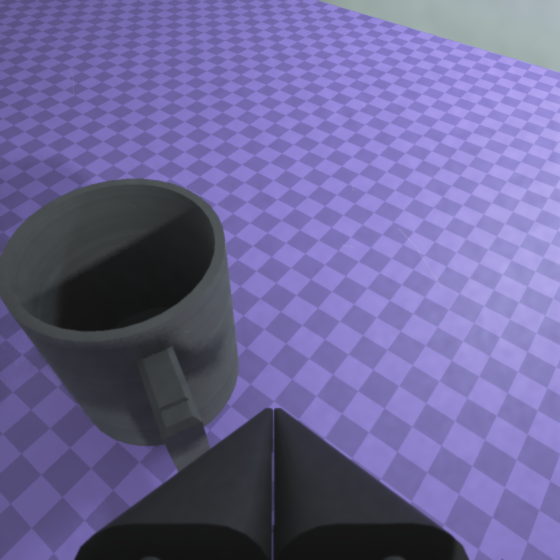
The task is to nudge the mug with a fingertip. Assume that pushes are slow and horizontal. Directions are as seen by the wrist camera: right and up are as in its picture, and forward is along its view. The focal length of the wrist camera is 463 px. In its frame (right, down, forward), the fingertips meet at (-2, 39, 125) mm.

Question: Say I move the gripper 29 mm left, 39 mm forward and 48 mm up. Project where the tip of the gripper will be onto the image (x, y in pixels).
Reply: (192, 254)

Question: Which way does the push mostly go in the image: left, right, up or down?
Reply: up

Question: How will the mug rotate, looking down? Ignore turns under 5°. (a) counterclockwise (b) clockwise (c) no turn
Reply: a

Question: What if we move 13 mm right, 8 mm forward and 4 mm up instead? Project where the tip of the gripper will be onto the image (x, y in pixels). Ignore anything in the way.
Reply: (320, 402)

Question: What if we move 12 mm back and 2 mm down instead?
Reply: (272, 447)
